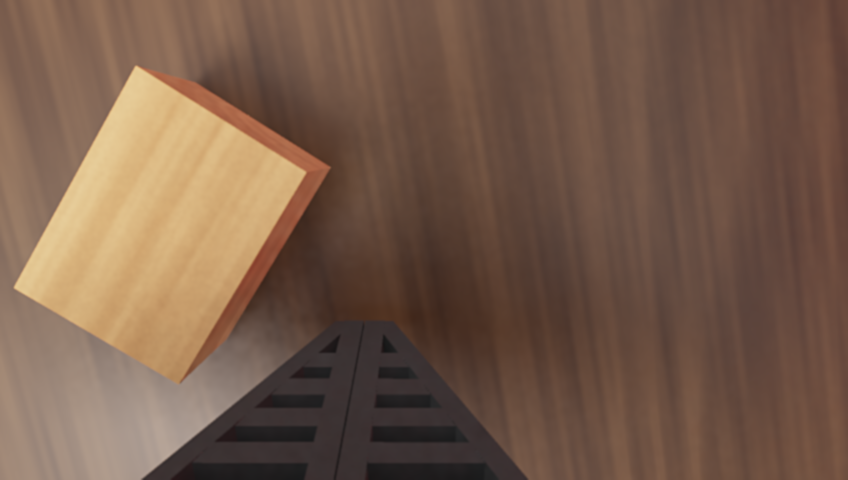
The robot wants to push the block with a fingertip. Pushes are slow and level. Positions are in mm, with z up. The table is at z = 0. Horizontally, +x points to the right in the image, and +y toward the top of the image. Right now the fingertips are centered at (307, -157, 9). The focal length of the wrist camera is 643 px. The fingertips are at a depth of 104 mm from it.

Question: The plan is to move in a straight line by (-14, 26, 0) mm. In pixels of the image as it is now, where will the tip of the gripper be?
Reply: (271, 185)

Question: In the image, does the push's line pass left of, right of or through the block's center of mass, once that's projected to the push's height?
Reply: Right of it

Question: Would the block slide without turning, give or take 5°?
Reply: No.
